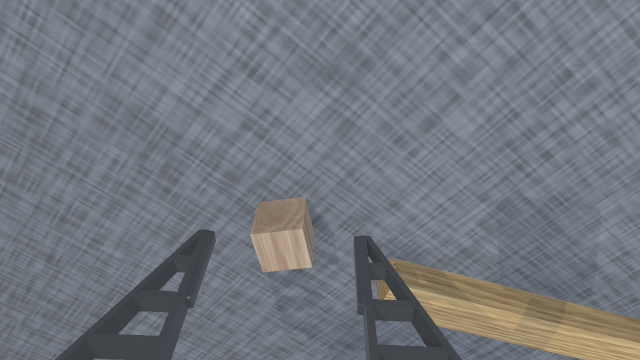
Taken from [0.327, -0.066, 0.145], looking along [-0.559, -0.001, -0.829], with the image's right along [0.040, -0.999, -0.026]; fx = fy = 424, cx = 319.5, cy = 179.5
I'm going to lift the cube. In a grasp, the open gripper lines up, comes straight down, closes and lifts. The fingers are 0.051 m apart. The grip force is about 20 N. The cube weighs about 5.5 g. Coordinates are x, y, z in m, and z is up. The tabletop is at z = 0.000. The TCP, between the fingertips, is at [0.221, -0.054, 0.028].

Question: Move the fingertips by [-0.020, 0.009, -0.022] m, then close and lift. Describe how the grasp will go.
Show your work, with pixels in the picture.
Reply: Open fingertips: [211, 234] and [328, 239]
Their height above the table: 0.005 m
Way in: clear.
The fingers overlap it by 0.015 m from their tips.
Width at the pads: 0.020 m
Once gripped, the pads press on it head-on.
Weight: about 5.5 g
Center of mass: [284, 234], 0.007 m horizontally from the middle of where it's gripped
The pads can hold that.
Answer: It's held firmly, and lifts cleanly.
